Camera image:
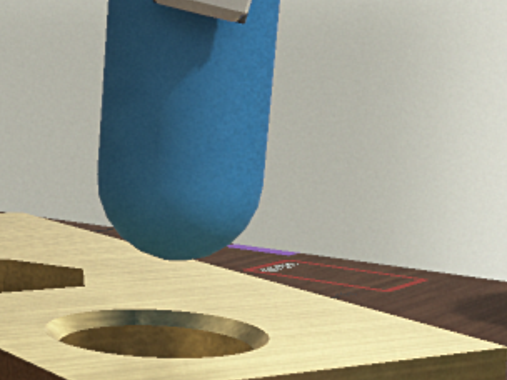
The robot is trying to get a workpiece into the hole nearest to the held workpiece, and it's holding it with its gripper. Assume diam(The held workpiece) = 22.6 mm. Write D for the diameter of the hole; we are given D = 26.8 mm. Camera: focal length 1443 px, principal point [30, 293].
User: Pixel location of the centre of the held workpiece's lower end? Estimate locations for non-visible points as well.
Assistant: [173, 257]

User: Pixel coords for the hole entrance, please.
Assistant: [156, 331]

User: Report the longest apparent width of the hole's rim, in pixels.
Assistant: 195

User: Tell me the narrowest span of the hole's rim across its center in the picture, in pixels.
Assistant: 42

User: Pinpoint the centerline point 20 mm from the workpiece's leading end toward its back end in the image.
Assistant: [184, 113]

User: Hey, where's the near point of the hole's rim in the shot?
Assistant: [154, 354]

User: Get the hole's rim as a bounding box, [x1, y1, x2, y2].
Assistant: [59, 311, 254, 354]

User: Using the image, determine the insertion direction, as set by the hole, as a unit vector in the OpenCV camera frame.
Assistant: [-0.03, 0.98, 0.19]

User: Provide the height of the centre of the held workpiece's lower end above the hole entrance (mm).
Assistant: 9.8

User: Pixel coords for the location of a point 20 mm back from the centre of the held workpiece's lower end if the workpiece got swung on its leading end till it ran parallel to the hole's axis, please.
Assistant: [180, 112]

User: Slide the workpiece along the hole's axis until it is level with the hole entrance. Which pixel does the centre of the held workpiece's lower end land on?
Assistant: [170, 326]

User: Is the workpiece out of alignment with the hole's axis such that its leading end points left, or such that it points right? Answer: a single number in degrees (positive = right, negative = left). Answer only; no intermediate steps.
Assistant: -2

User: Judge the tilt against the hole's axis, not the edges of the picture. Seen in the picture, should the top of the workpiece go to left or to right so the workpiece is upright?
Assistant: left

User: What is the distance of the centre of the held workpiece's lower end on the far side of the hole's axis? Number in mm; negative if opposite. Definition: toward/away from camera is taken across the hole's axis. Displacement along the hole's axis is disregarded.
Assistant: 3.7

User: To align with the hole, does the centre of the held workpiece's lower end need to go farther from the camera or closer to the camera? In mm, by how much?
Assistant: 3.7 mm closer

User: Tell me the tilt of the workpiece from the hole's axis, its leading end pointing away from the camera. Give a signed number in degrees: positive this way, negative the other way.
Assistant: 2

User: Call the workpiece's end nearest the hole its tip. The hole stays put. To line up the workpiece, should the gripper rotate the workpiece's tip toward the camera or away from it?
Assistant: Rotate the tip 2° toward the camera.

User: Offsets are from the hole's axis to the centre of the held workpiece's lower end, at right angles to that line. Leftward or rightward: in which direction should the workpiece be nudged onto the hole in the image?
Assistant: Leftward

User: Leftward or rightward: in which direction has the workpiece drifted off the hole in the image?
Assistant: Rightward
